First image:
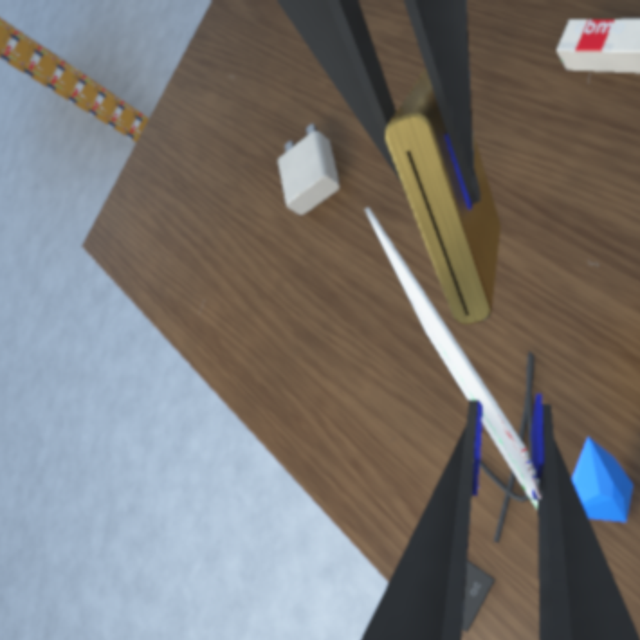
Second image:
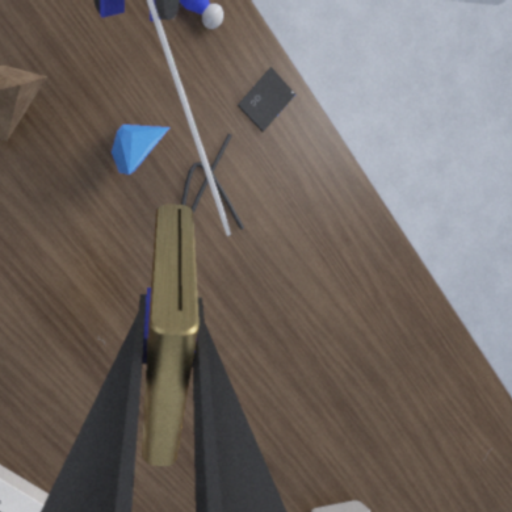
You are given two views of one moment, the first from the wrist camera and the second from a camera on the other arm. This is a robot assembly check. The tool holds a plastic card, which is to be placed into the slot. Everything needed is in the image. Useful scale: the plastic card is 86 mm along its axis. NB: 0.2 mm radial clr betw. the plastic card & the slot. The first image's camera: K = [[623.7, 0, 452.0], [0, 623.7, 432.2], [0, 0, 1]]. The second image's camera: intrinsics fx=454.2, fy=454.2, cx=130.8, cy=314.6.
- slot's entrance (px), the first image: (440, 240)
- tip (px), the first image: (400, 276)
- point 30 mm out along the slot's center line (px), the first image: (427, 286)
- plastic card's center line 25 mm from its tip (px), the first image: (434, 330)
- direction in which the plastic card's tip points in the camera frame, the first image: [-0.42, -0.73, 0.53]
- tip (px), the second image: (224, 217)
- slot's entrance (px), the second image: (179, 252)
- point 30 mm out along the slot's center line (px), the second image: (189, 162)
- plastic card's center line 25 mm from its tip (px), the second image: (196, 135)
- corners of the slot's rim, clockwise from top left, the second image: (177, 210), (181, 210), (182, 308), (177, 308)
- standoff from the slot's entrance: 1.16 cm
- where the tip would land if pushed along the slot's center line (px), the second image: (218, 249)
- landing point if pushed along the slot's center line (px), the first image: (406, 259)
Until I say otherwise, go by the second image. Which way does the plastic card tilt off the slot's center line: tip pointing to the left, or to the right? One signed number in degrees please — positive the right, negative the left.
27
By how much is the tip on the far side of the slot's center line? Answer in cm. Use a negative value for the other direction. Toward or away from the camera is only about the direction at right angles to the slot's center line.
0.44
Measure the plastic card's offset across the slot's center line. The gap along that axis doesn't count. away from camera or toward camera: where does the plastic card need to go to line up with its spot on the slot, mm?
toward camera, 4.4 mm
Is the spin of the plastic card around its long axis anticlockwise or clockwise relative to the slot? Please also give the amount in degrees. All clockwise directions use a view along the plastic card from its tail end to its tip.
0 degrees
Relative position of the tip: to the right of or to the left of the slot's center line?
right
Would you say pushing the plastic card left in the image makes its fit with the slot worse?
No
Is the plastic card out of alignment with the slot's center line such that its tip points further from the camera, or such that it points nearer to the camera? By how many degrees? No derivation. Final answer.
21 degrees nearer
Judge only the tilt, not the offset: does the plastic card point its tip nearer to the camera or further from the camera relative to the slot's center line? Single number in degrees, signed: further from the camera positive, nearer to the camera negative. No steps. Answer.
-21
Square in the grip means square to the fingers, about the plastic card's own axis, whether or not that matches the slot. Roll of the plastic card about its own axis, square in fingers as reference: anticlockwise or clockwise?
anticlockwise
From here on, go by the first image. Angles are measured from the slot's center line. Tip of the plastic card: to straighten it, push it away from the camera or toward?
Away
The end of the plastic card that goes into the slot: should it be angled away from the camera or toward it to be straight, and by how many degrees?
Away from the camera, 3°
